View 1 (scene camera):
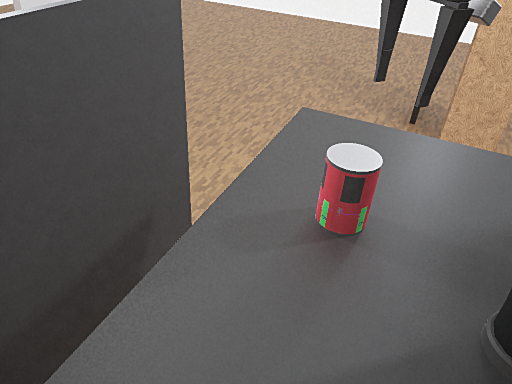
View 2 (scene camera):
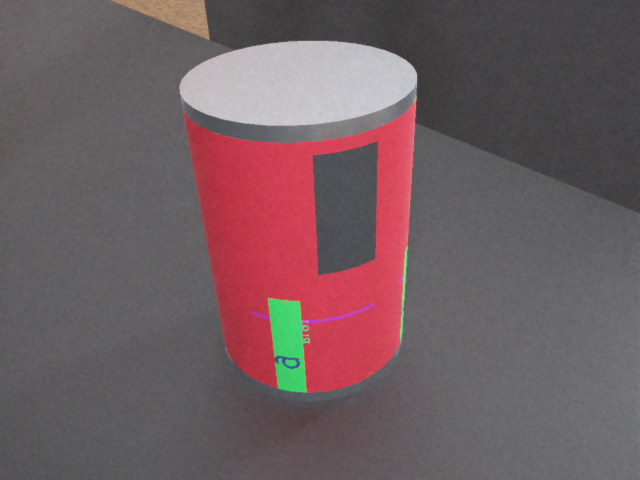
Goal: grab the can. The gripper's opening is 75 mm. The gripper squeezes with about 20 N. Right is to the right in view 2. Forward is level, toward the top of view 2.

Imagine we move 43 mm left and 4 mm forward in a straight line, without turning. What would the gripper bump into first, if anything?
Nothing
